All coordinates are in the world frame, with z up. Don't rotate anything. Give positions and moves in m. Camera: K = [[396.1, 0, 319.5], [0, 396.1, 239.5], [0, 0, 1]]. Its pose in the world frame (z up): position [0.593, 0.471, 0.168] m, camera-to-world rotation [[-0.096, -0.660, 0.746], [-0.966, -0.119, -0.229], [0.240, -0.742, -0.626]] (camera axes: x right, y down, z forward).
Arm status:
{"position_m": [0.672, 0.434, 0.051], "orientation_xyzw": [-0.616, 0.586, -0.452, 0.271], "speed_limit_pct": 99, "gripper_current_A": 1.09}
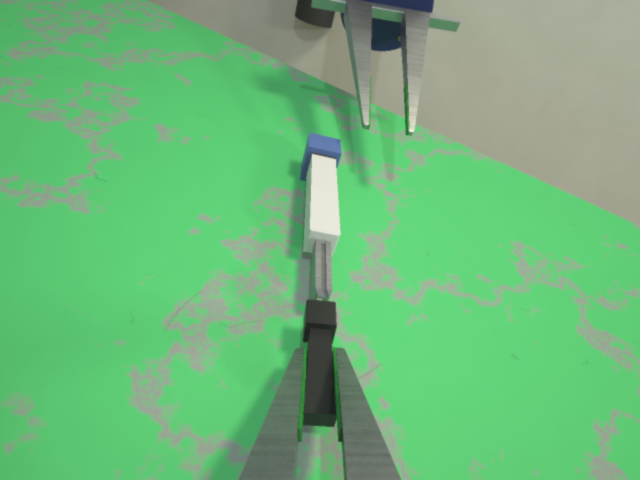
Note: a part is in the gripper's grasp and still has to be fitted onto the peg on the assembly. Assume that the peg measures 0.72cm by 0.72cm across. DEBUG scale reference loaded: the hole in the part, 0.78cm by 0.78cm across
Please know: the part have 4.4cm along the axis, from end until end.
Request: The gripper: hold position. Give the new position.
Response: [0.672, 0.434, 0.051]

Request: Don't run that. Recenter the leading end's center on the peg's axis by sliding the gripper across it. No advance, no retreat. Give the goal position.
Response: [0.672, 0.433, 0.050]
